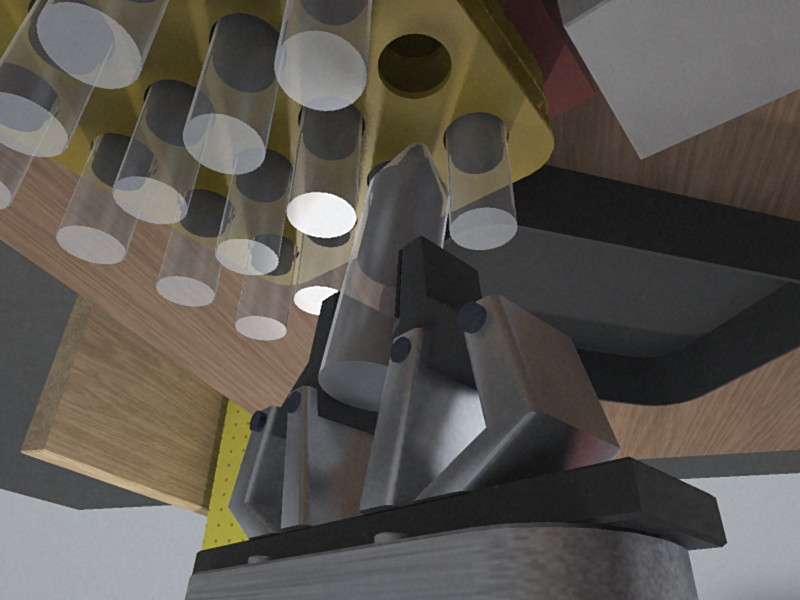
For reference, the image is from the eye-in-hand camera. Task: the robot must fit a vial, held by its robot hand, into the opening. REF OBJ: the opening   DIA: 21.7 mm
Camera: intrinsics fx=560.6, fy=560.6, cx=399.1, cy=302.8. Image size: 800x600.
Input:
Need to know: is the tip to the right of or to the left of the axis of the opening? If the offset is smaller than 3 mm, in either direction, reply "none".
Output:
none
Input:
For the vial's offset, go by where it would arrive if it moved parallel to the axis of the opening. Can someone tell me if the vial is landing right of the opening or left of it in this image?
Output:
It's landing right of it.
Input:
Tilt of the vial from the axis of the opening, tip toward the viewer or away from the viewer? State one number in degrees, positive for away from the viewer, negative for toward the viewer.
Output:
5
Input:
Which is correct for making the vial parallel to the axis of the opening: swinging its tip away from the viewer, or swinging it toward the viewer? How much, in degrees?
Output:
Toward, 5°
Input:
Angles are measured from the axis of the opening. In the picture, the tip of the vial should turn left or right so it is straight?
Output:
left
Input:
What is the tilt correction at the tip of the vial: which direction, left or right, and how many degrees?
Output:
Left, 8°
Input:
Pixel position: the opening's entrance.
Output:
(414, 68)
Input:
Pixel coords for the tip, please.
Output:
(418, 149)
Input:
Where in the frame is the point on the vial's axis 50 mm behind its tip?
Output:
(387, 302)
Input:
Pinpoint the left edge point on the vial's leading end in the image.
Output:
(408, 148)
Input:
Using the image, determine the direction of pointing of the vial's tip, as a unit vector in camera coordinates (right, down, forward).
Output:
[0.15, -0.80, 0.58]
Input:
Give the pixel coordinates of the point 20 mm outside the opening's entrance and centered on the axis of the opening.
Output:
(414, 114)
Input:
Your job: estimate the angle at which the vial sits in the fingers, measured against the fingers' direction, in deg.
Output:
7°
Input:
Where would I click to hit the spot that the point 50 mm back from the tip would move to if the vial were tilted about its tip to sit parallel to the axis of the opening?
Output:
(419, 315)
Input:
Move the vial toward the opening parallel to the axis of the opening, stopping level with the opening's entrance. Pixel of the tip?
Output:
(417, 67)
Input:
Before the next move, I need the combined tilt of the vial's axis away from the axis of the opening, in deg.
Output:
9°
